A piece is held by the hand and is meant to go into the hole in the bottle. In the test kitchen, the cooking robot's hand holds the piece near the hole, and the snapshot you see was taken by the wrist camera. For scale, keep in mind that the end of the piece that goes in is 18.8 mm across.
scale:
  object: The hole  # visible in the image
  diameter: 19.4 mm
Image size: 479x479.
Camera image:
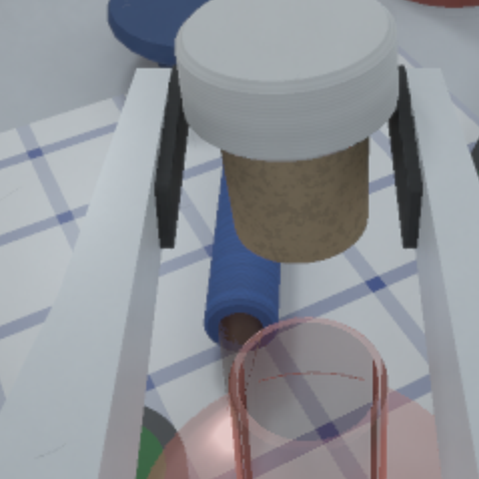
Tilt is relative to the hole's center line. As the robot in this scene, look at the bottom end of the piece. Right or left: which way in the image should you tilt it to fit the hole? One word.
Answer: left

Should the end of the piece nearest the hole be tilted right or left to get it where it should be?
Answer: left

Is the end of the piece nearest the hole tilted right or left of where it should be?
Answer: right

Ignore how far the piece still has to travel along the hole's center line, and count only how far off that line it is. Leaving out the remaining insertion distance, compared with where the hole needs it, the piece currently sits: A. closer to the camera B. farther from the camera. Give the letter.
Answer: B

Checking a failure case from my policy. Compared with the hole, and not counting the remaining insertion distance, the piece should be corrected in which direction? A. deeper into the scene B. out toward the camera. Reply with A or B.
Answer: B

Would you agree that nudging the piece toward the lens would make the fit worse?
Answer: No

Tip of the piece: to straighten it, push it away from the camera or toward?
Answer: Away
